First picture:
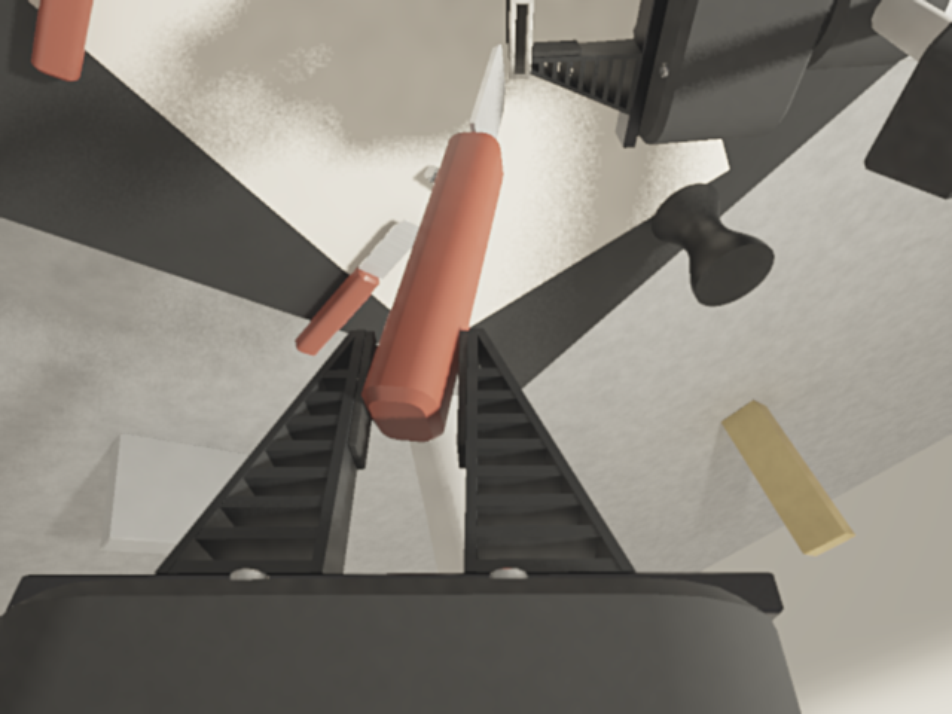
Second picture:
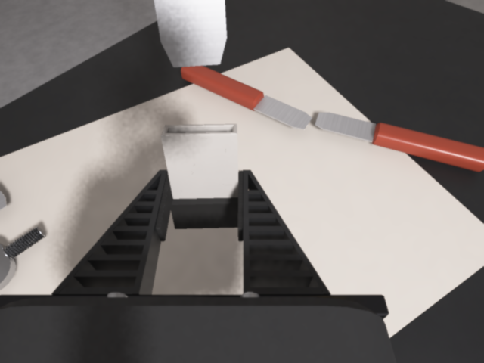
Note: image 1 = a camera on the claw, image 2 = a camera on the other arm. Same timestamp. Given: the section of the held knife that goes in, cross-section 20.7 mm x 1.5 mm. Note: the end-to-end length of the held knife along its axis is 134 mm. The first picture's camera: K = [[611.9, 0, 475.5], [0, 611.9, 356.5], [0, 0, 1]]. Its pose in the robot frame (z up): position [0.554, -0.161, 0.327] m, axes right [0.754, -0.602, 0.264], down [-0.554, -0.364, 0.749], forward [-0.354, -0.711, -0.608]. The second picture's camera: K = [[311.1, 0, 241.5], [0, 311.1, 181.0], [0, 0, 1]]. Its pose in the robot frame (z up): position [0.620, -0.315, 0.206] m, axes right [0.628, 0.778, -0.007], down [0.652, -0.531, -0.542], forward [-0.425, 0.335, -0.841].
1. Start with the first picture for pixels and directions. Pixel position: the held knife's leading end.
(502, 68)
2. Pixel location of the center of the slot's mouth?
(520, 41)
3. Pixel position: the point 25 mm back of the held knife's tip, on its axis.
(490, 110)
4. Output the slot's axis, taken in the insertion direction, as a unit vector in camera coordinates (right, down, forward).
[0.04, -0.77, 0.63]
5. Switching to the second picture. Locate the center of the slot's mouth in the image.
(199, 128)
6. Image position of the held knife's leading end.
(197, 65)
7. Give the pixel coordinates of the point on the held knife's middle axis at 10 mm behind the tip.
(193, 32)
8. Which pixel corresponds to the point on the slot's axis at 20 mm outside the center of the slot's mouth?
(194, 73)
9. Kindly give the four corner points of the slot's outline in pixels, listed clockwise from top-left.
(168, 126), (232, 125), (232, 131), (166, 132)
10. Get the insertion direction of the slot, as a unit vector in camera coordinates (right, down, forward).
[0.00, 0.77, 0.64]
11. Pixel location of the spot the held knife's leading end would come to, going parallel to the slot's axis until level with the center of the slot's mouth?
(202, 120)
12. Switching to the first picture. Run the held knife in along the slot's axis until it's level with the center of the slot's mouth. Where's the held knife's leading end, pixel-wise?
(503, 40)
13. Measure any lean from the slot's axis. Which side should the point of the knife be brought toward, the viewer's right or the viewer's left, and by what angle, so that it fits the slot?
The viewer's left, 8°
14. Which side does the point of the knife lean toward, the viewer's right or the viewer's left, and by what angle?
The viewer's right, 8°
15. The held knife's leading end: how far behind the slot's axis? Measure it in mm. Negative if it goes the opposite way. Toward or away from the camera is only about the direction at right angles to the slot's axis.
-0.5
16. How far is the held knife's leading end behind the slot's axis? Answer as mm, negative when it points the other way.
-0.5
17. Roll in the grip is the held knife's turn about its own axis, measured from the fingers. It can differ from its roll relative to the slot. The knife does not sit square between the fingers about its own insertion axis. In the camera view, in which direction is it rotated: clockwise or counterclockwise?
Counterclockwise
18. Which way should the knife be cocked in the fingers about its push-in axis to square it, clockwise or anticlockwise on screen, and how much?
clockwise, 6°
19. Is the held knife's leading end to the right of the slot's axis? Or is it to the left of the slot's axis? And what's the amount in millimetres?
6.0 mm left
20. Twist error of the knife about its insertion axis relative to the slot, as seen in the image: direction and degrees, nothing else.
counterclockwise 6°
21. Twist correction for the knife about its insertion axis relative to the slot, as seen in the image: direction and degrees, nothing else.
clockwise 6°
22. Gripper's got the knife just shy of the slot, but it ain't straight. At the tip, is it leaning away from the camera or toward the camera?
Toward
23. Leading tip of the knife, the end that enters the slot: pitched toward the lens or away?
Toward the lens
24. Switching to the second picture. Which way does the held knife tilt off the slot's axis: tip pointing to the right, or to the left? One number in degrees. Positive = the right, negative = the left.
1
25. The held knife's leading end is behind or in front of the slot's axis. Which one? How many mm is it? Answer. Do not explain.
5.9 mm behind
